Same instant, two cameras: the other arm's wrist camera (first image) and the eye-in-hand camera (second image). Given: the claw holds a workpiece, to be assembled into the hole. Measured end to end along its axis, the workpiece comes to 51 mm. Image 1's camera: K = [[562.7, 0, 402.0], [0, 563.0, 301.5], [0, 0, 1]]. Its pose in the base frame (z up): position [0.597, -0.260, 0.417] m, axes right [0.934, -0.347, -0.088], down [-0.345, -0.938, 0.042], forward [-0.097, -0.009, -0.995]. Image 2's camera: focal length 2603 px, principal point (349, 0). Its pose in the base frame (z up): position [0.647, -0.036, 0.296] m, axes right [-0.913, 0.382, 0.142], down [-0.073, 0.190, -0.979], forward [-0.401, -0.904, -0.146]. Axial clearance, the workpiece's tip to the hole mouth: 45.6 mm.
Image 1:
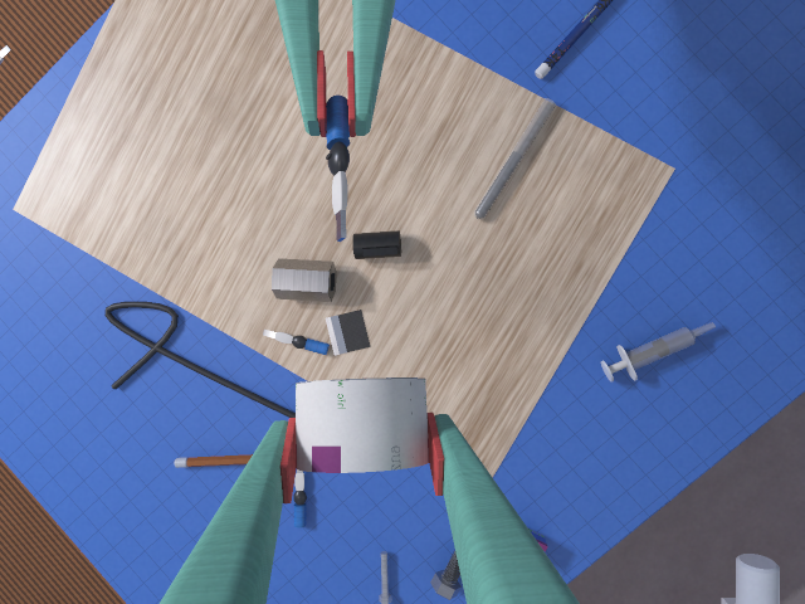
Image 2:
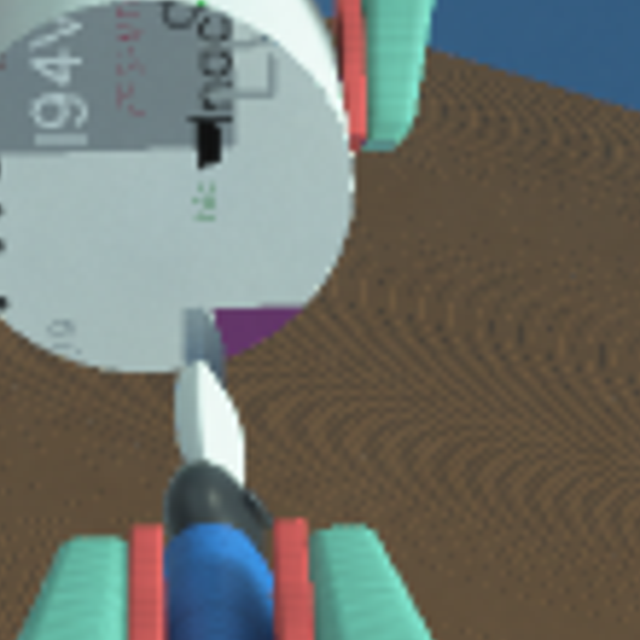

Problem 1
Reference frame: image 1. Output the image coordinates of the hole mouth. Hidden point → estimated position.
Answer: (341, 381)
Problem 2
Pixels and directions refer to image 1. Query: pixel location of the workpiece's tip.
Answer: (341, 239)
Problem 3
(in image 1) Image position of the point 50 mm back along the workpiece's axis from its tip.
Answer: (337, 103)
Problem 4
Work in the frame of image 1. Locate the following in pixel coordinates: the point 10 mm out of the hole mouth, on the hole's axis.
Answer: (340, 349)
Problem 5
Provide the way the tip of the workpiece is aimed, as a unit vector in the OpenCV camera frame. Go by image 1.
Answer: [0.05, 0.97, -0.24]
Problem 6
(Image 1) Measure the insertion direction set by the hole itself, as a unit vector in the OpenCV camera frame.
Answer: [0.04, 0.98, -0.17]
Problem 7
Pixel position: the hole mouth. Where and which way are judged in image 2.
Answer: (208, 144)
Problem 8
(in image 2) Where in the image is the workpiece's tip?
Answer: (204, 324)
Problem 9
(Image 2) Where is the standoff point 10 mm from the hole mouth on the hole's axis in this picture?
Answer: (209, 186)
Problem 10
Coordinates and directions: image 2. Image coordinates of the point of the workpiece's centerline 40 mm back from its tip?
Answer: (219, 625)
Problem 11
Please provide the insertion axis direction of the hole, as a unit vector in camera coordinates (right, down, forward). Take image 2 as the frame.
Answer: [-0.06, -0.36, 0.93]
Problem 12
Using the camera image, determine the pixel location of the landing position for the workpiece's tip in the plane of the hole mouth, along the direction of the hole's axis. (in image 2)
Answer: (198, 109)
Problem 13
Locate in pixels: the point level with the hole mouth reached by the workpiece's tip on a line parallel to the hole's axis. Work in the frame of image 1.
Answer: (343, 380)
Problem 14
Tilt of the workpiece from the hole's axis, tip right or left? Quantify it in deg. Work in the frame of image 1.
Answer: right, 1°
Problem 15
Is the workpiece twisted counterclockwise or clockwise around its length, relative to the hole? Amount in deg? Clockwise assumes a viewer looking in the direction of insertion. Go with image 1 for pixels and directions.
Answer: Unclear from this view: somewhere between 0° and 32° counterclockwise. A closer look or another angle would help.
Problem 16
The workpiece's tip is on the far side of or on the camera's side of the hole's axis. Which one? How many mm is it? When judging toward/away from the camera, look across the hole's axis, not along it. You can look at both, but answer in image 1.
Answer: camera's side, 4 mm
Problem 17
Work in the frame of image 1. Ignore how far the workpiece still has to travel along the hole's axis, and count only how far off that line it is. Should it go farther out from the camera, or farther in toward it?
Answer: Farther out from the camera, 4 mm.
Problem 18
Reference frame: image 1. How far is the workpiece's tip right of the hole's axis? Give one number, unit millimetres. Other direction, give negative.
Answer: 1
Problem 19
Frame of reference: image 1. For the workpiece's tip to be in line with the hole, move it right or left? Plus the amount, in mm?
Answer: left, 1 mm
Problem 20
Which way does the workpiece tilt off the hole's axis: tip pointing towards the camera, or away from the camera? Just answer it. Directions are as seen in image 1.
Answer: towards
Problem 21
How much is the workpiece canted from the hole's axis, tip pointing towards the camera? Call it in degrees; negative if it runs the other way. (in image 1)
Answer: 4
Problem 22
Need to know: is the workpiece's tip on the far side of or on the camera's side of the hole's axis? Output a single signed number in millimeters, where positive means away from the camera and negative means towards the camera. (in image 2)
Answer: -4
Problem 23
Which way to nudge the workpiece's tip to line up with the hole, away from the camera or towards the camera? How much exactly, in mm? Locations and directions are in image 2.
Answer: away, 4 mm
